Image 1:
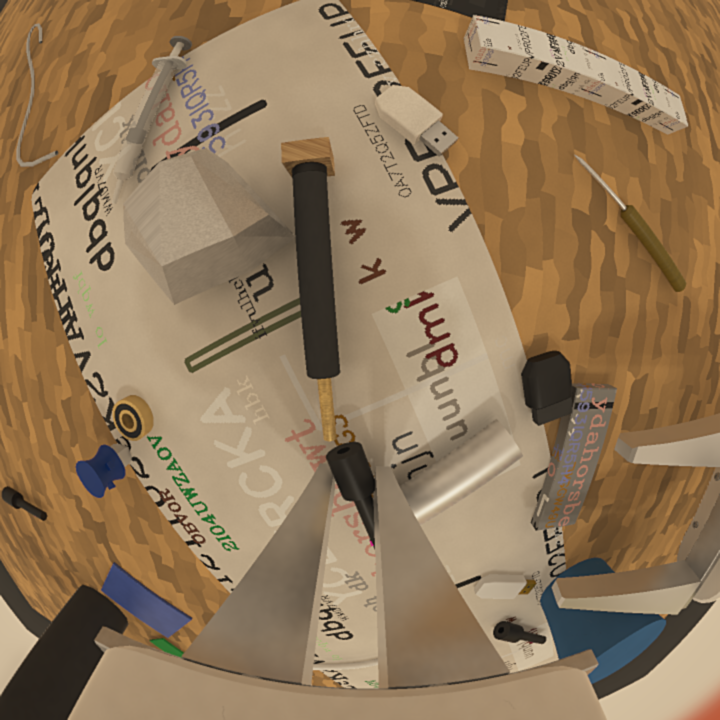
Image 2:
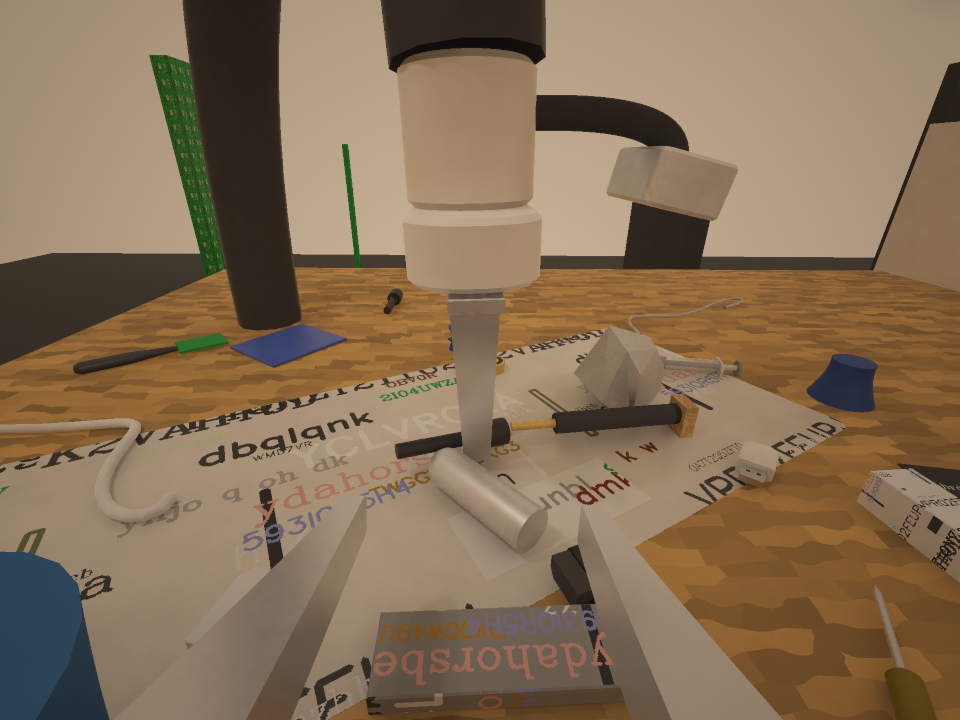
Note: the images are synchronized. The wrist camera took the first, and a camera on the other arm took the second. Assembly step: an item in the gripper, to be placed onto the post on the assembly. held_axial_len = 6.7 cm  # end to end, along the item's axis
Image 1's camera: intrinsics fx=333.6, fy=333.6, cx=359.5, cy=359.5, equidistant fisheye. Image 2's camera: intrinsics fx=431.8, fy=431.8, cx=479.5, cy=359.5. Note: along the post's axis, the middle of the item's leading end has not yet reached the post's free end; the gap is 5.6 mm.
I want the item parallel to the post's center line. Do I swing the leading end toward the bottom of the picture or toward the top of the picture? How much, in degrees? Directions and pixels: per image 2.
6° down

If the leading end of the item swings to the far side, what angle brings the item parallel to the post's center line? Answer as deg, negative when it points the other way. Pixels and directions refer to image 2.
-14

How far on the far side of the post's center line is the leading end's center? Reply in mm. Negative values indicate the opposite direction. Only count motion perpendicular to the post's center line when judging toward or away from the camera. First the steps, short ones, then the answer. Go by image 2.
Image 2: leading end at [504, 430], post at [511, 426]
Image 1: leading end at [343, 450], post at [330, 438]
Let g be the gap along the axis, d the offset away from image 2's camera, and s the offset downward in image 2
s ≈ 2.1 mm
In image 2 it looks 4.5 mm out along the axis: 0.98 g + 0.2 d = 4.5
In image 1 it looks 5.1 mm across the axis (right is positive): -0.74 d + 0.67 s = 5.1
Solving: g = 5.6 mm, d = -5.0 mm
Final answer: -5.0
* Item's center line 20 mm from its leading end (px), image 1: [358, 488]
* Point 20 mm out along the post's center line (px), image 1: [334, 477]
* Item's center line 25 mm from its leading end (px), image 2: [466, 438]
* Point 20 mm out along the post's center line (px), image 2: [479, 429]
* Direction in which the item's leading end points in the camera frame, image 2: [0.91, -0.11, 0.40]
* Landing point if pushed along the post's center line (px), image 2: [513, 429]
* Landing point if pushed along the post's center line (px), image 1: [342, 438]
